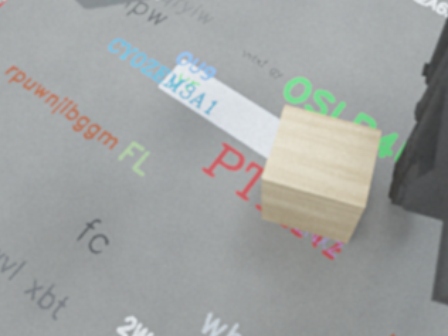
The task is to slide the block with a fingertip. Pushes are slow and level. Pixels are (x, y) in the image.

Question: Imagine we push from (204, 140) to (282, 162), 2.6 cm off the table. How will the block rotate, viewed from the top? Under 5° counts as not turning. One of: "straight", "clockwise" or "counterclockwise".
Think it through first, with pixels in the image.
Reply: In the image, it goes mostly right.
The center of mass is at (317, 177). Projected to the push's height, it's at (318, 172).
The push's line passes through the center of mass.
Pushing right, through the center of mass, slides it with almost no turn.
Answer: straight
